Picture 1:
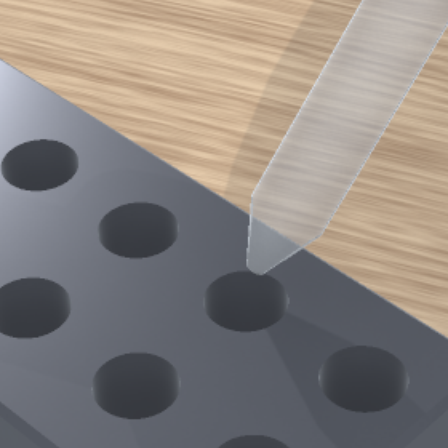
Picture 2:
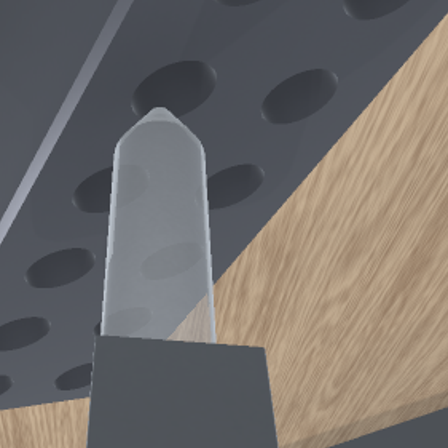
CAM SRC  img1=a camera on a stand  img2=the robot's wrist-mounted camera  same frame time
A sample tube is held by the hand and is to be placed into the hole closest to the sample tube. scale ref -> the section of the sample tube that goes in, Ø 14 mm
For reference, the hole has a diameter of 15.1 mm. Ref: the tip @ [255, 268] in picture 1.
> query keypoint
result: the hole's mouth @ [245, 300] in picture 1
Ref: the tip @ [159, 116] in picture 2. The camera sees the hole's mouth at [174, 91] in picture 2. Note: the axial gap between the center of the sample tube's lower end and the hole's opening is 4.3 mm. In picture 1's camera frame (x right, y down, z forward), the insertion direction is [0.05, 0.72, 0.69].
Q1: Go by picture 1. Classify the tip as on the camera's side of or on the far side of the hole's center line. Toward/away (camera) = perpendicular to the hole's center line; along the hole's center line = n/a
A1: far side
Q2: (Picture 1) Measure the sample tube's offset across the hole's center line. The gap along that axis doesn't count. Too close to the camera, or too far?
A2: Too far.
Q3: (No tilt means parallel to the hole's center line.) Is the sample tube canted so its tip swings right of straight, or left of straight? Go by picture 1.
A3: Left
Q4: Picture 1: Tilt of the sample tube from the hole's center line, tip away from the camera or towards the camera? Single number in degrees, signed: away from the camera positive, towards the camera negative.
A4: -12
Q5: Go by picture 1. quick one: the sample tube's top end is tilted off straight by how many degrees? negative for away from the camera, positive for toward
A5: -12°
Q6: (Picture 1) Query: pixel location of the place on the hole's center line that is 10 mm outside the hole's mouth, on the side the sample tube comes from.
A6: [245, 260]
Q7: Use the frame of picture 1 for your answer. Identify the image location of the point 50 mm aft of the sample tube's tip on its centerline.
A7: [391, 35]
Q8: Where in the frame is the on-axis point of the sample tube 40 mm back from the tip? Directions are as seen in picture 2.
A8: [158, 277]
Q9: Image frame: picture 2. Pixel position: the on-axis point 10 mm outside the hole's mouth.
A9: [195, 138]
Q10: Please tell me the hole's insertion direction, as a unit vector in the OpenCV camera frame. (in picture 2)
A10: [-0.33, -0.81, 0.49]
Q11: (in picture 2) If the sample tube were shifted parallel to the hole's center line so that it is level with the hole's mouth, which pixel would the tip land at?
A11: [151, 96]
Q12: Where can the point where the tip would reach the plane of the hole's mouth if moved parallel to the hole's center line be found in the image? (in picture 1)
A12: [255, 285]
